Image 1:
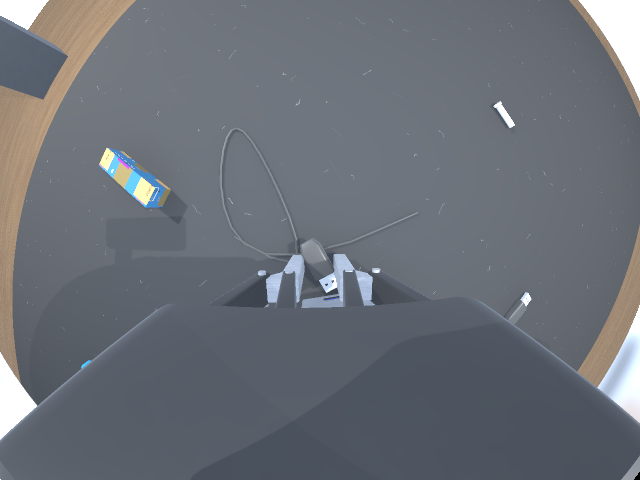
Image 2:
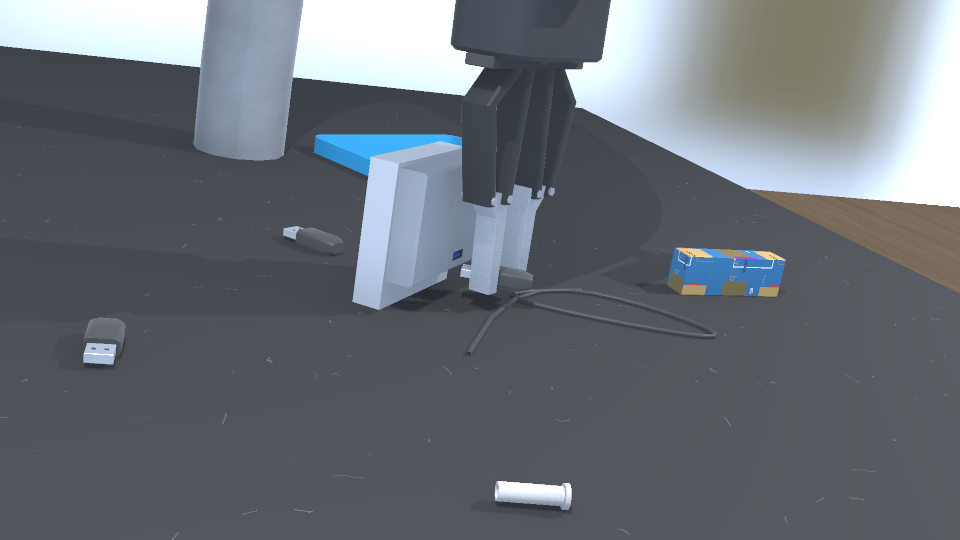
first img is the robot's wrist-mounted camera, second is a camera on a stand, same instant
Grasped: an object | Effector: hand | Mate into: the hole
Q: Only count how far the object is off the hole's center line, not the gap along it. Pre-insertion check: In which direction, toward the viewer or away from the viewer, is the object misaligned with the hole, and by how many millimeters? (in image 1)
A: Away from the viewer, 8 mm
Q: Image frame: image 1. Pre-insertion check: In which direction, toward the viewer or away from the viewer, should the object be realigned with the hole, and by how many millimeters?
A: Toward the viewer, 8 mm
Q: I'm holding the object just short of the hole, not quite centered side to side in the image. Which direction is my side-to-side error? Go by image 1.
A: Rightward.
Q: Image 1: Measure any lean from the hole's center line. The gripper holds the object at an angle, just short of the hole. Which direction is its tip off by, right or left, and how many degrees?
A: Right, 19.8 degrees
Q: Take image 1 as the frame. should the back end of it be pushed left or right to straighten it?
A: right
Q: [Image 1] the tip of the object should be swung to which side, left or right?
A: left
